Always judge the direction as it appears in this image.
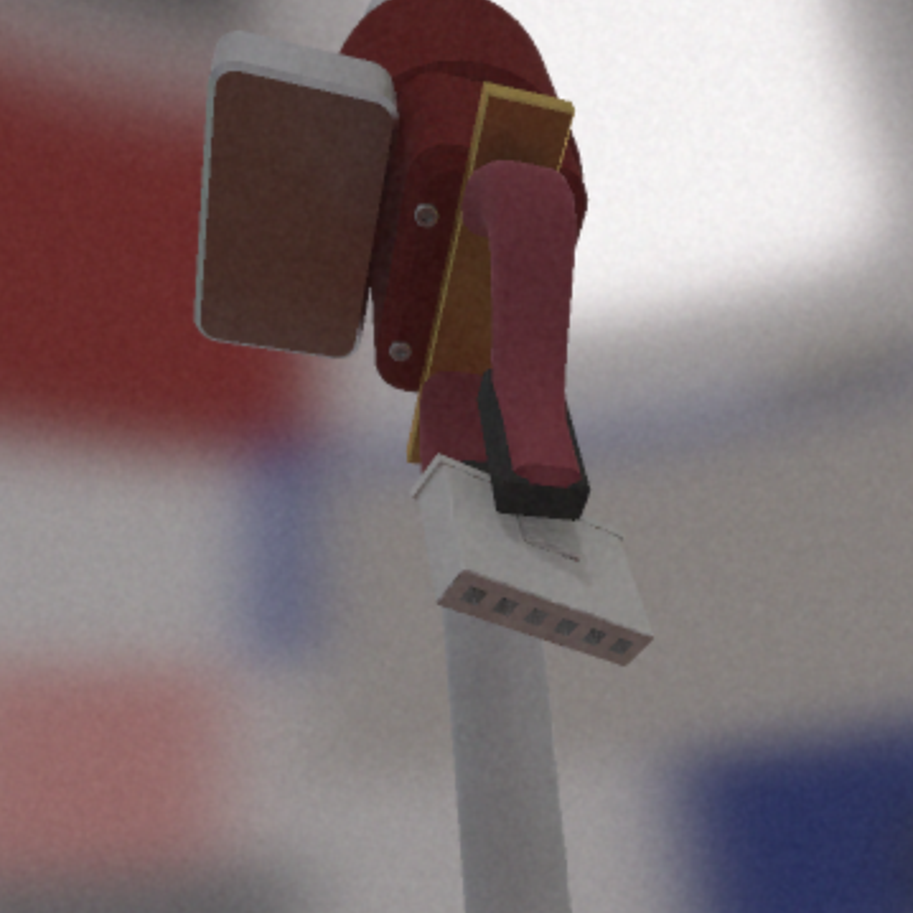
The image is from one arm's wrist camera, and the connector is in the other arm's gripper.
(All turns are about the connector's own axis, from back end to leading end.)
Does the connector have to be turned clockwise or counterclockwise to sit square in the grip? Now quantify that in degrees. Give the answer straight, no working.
21.0 degrees counterclockwise
